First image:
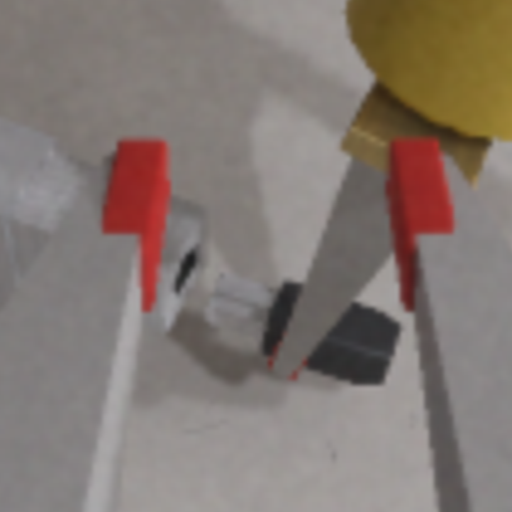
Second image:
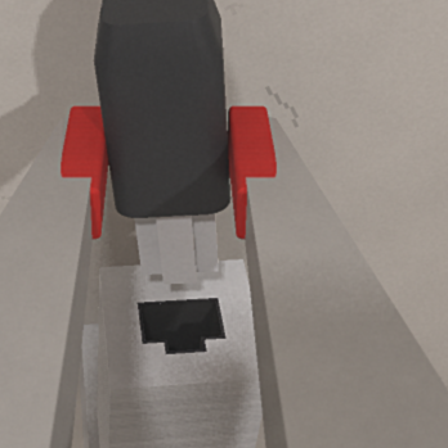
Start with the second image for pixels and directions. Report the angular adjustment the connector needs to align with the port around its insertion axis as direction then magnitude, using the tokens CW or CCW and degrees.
CCW 7
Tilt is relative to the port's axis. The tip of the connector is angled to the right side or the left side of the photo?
It is angled to the right side.
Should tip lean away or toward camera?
away
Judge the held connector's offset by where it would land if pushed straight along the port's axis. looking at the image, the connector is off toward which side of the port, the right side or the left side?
the left side
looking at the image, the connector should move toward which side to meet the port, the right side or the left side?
the right side
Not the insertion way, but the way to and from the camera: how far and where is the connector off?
6 mm too far from the camera
